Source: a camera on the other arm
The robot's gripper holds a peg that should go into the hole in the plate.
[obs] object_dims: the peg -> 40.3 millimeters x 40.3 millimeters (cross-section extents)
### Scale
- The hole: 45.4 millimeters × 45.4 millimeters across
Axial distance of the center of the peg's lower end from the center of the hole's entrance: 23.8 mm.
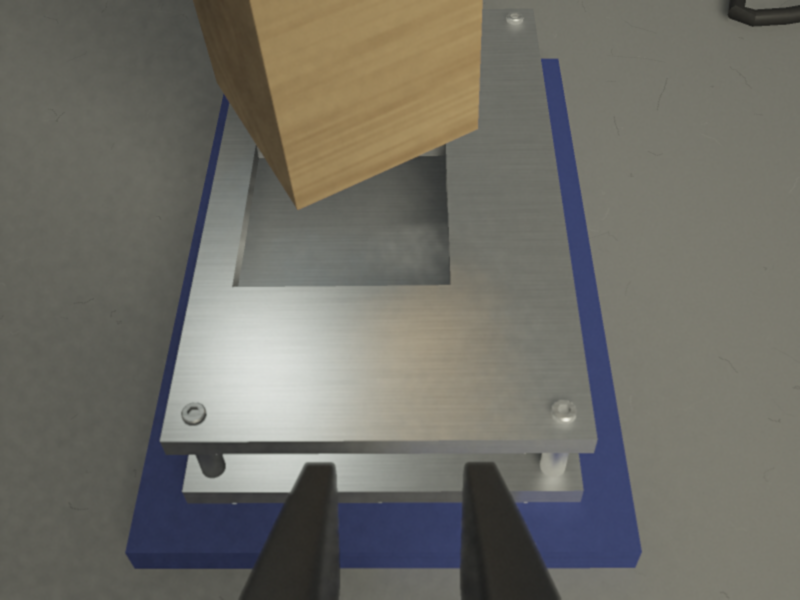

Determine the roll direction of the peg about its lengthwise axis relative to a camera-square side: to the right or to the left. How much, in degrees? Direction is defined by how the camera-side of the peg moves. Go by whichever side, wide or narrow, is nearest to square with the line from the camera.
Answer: Right, 21°
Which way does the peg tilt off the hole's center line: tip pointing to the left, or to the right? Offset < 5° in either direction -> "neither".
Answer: neither
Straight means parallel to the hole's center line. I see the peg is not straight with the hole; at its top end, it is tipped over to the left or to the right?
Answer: It is tipped to the left.
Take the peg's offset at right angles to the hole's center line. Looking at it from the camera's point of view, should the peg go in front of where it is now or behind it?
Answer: front
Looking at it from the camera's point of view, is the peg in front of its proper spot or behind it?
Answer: behind
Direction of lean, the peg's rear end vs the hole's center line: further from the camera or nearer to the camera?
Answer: Nearer
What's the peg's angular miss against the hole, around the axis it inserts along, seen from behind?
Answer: 29 degrees counterclockwise
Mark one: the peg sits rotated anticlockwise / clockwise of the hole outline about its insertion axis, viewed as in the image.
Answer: anticlockwise
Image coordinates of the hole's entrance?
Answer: (346, 208)
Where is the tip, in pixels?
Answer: (343, 105)
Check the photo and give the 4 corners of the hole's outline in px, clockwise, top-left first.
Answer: (256, 143), (445, 140), (450, 285), (231, 287)
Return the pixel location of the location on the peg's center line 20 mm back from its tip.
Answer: (333, 28)
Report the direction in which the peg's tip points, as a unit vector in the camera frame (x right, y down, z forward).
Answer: [0.05, 0.54, 0.84]
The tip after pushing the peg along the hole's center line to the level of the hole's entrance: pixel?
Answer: (351, 189)
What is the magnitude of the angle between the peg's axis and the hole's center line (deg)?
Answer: 7°
